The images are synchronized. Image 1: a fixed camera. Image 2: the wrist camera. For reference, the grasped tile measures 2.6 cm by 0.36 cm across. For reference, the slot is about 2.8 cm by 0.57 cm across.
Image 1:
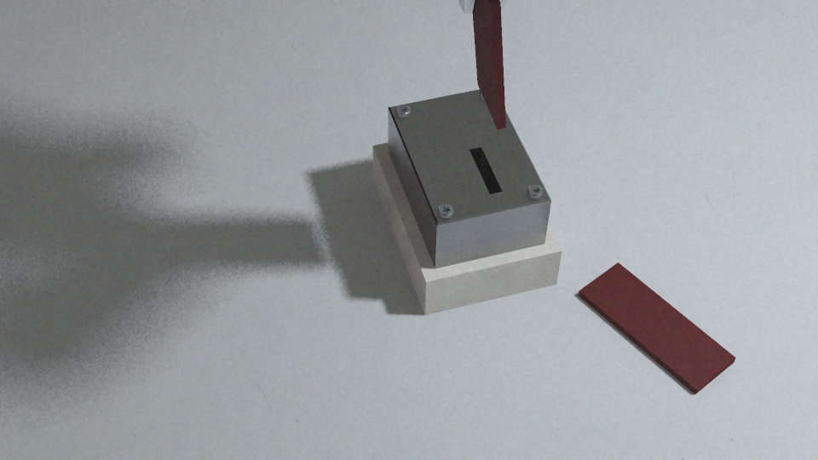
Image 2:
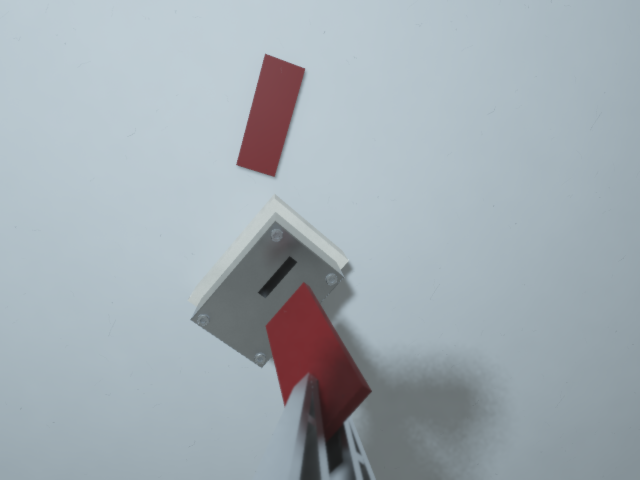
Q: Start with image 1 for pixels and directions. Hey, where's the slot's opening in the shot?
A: (485, 170)

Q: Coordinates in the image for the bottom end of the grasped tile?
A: (491, 105)

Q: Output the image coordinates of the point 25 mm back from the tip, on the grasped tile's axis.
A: (489, 64)

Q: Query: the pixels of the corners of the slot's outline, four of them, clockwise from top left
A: (469, 149), (481, 147), (502, 191), (489, 194)

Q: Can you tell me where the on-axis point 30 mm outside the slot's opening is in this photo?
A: (489, 120)

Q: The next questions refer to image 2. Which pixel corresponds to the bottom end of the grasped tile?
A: (287, 305)

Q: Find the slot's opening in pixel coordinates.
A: (277, 277)

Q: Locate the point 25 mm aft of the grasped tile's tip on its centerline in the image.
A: (299, 335)

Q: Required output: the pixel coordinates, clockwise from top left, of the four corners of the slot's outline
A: (289, 255), (297, 262), (265, 298), (257, 292)

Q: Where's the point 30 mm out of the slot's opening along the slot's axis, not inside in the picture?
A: (277, 299)

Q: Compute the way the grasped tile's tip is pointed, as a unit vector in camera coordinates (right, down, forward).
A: [-0.26, -0.27, 0.93]

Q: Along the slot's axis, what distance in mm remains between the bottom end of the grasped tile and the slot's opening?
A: 43.5 mm

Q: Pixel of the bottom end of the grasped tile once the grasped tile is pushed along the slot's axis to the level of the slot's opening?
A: (285, 273)

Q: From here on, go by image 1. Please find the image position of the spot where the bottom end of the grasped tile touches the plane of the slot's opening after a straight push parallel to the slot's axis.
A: (485, 178)

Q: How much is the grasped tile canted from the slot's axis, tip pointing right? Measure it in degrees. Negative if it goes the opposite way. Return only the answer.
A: 5

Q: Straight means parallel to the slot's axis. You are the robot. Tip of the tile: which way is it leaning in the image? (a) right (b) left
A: a

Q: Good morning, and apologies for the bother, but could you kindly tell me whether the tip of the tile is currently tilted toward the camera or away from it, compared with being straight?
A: Away

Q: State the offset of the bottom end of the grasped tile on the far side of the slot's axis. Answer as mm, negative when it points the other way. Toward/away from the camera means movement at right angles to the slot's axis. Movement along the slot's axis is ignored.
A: -5.1

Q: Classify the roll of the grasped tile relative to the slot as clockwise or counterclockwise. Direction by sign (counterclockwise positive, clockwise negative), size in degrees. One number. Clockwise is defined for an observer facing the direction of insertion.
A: -1
